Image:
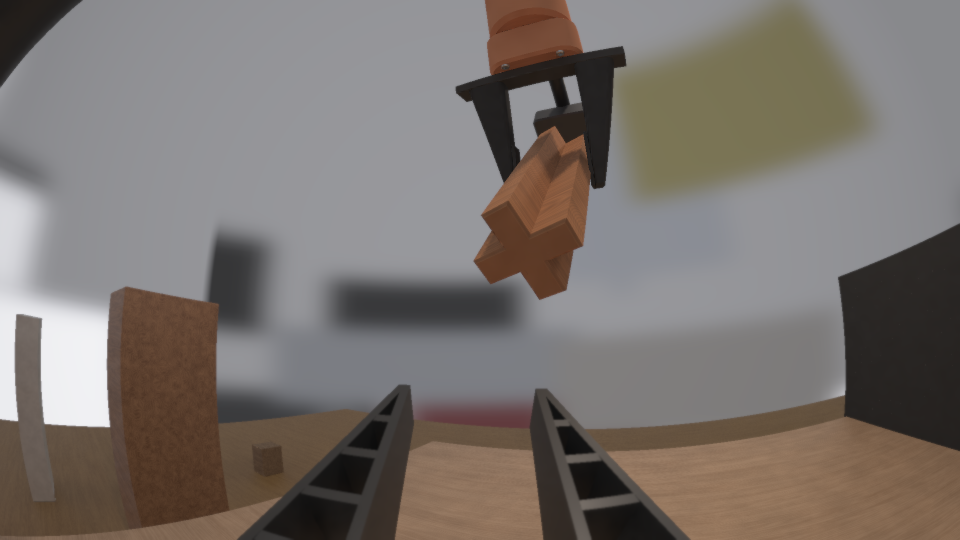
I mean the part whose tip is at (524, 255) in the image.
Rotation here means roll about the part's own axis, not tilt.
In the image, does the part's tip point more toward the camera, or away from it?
toward
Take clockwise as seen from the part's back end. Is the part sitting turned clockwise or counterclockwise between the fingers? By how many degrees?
clockwise, 18 degrees
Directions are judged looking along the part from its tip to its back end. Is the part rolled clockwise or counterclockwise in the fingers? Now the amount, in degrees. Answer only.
counterclockwise, 18 degrees
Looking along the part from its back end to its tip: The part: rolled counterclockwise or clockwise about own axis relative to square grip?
clockwise
